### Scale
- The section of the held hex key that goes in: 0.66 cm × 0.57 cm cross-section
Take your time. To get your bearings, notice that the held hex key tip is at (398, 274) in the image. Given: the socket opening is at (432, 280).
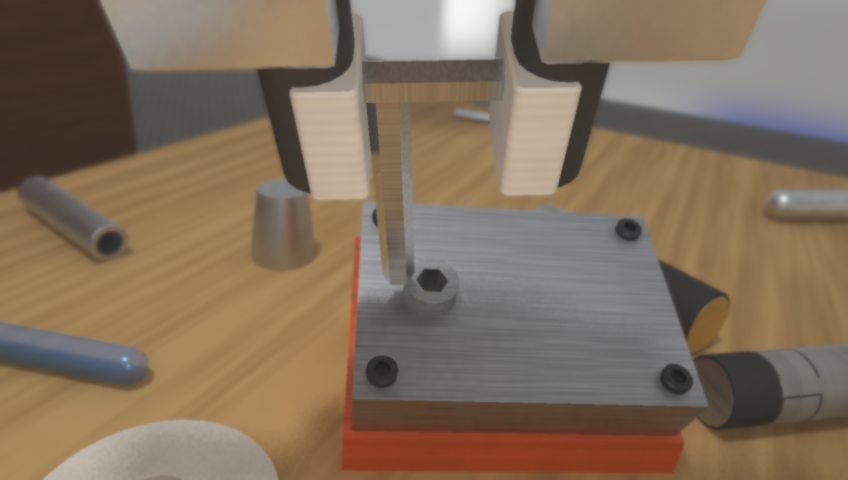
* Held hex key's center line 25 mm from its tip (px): (393, 189)
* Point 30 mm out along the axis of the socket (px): (452, 178)
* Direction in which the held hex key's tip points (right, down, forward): [0.00, 0.63, 0.78]
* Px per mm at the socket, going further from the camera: 3.8
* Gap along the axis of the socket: 2.0 mm
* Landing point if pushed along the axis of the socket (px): (397, 280)
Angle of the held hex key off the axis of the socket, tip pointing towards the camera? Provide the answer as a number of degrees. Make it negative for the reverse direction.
-1
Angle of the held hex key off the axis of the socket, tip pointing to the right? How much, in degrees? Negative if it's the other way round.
6
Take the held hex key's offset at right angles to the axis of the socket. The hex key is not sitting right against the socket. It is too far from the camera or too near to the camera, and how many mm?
Too near to the camera, by 1.5 mm.
